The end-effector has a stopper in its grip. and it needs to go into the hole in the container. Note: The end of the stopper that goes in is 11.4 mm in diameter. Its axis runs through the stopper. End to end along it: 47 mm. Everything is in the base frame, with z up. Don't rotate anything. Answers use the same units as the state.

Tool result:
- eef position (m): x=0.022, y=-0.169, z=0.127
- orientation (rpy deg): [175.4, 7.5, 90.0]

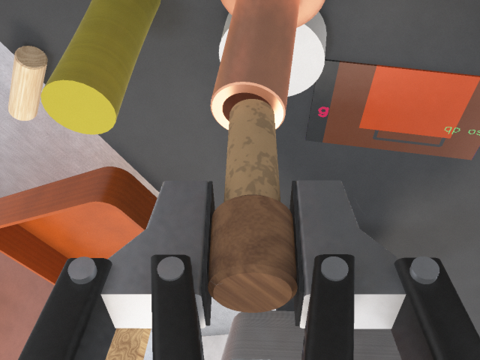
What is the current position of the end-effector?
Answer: x=0.022, y=-0.169, z=0.127

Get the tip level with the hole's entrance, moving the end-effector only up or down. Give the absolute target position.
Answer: x=0.022, y=-0.169, z=0.126
